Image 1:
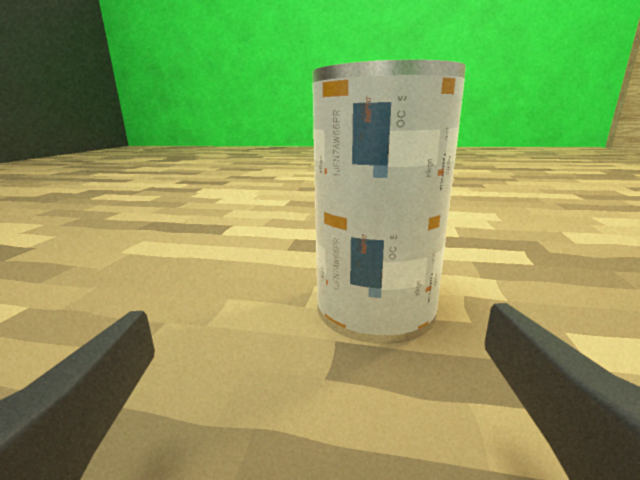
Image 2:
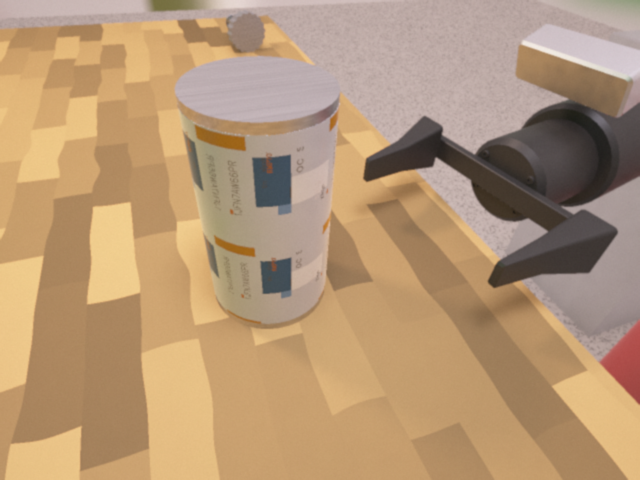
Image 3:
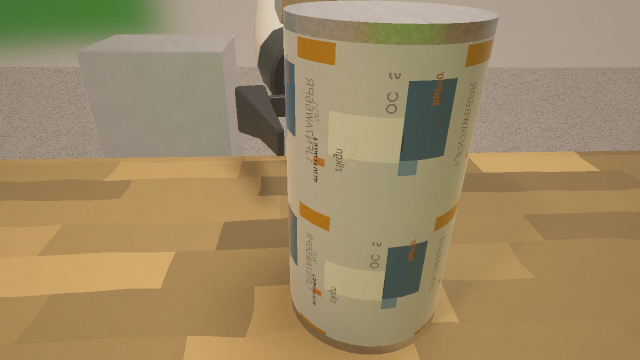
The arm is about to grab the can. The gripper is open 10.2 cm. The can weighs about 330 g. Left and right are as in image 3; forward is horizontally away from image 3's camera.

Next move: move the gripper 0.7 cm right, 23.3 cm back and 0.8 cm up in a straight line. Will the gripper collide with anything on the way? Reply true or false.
true
